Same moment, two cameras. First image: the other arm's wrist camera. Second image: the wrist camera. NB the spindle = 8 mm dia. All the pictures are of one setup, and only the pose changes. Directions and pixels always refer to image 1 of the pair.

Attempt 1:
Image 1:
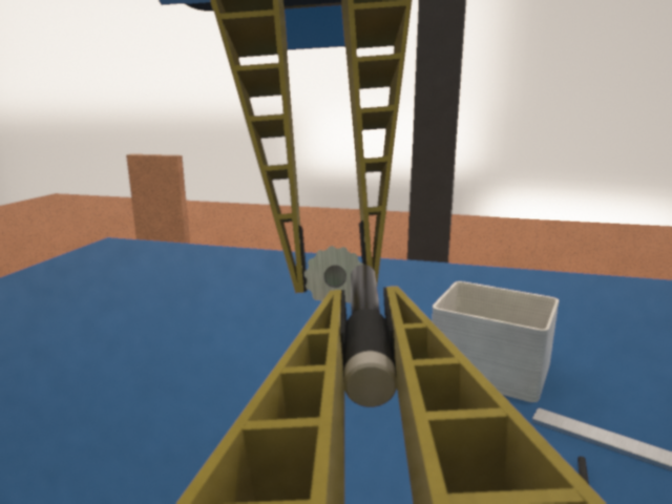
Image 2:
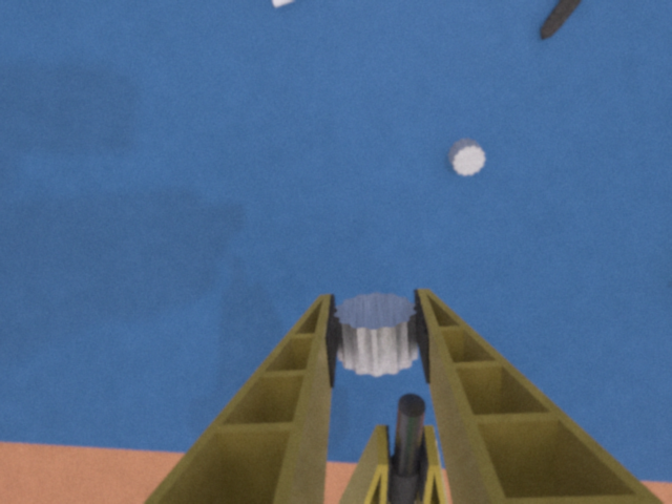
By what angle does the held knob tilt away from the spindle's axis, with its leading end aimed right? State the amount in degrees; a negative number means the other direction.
2
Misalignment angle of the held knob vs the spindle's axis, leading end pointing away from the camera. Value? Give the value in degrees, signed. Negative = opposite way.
-20
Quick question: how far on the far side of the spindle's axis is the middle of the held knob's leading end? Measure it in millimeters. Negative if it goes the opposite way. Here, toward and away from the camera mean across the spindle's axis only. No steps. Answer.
6.8

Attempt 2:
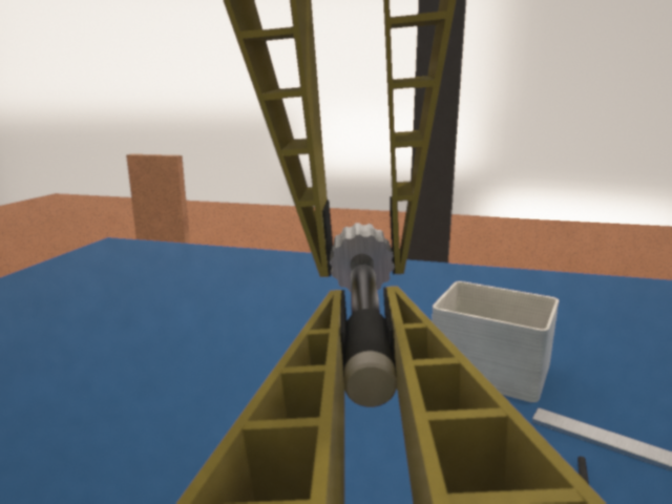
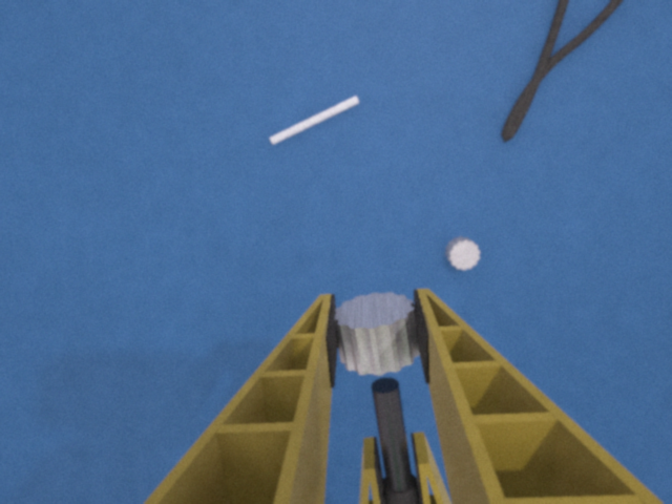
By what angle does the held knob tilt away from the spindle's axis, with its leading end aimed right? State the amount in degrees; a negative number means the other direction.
1
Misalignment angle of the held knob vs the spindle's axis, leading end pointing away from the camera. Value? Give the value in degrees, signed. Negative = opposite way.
0
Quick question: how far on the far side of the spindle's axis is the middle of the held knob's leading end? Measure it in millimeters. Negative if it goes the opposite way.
0.1

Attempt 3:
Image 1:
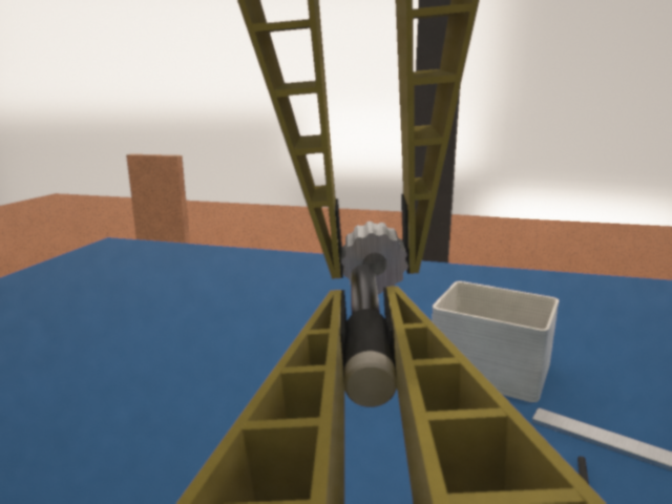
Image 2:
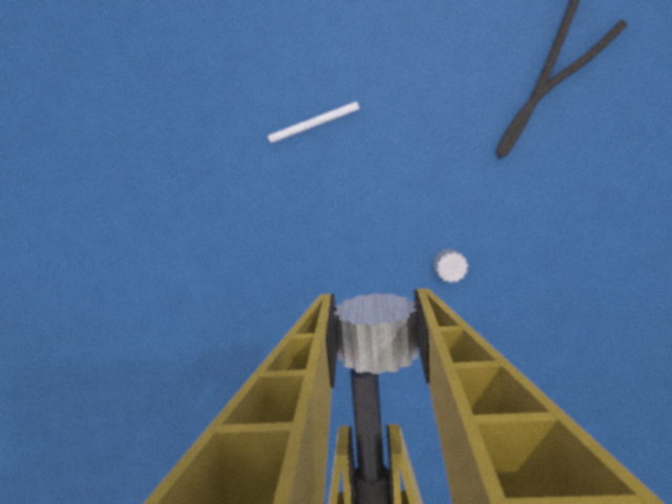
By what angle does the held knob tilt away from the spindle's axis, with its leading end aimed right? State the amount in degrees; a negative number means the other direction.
0
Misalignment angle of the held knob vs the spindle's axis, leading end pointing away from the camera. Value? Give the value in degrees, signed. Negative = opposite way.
0
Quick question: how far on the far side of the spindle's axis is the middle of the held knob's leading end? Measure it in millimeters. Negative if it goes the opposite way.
-1.2

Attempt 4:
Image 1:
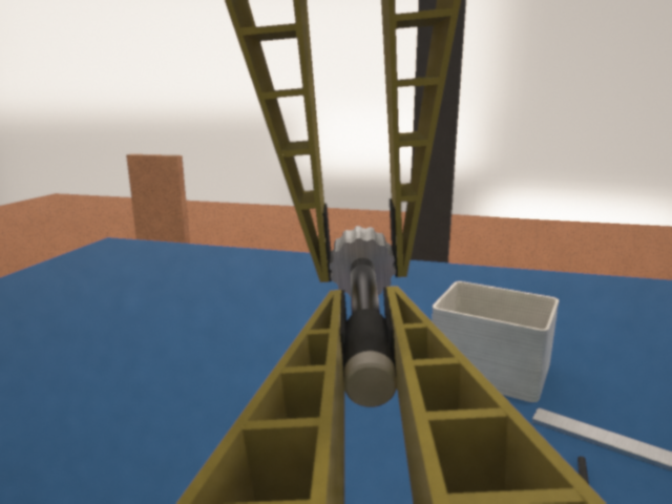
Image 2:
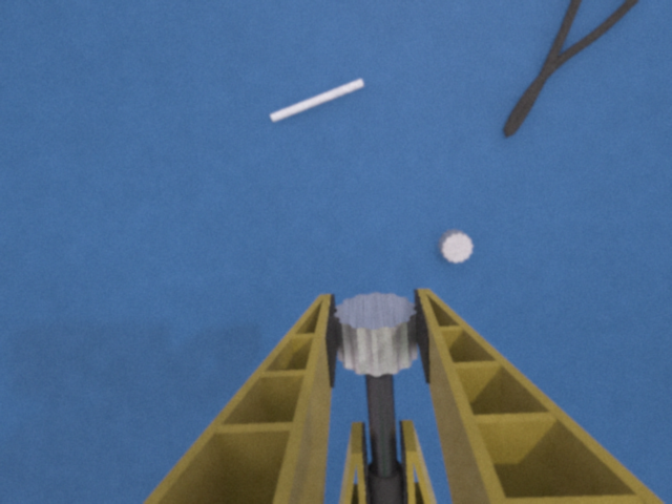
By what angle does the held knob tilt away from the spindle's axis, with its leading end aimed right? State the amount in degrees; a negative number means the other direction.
0
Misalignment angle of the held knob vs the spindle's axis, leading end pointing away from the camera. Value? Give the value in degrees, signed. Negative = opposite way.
0
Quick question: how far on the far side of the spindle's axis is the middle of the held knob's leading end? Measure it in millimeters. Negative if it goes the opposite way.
0.0
